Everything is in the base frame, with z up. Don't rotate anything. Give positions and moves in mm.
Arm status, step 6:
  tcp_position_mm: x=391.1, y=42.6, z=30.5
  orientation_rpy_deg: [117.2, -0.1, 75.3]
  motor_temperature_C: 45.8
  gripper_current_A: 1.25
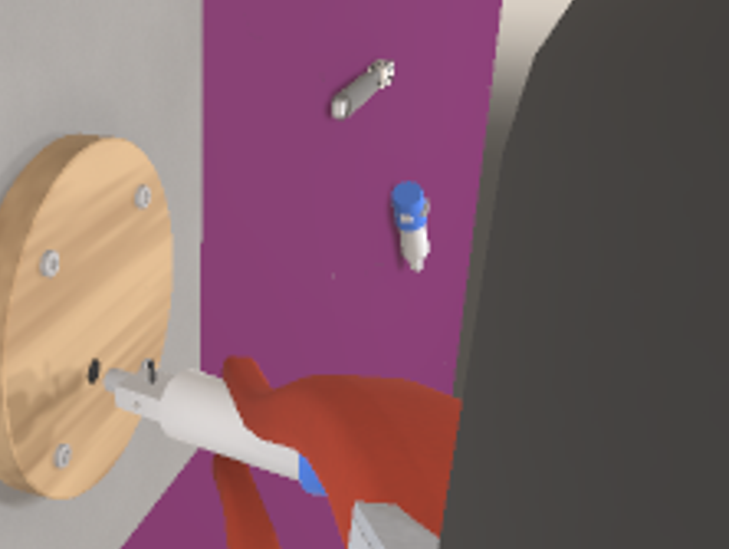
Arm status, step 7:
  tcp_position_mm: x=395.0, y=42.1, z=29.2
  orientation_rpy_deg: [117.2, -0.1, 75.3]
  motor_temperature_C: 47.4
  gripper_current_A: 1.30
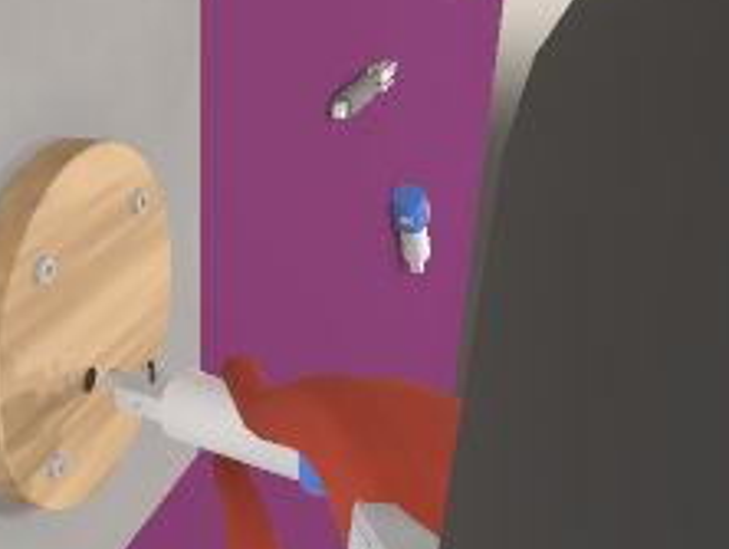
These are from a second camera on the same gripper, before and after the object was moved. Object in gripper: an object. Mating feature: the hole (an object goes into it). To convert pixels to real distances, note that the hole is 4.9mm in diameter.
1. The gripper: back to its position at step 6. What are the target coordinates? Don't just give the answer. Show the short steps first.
Now at x=395.0, y=42.1, z=29.2
Move by x=-3.9, y=0.5, z=1.3
x: 395.0 - 3.9 = 391.1
y: 42.1 + 0.5 = 42.6
z: 29.2 + 1.3 = 30.5
Answer: x=391.1, y=42.6, z=30.5

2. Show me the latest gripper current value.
1.30 A
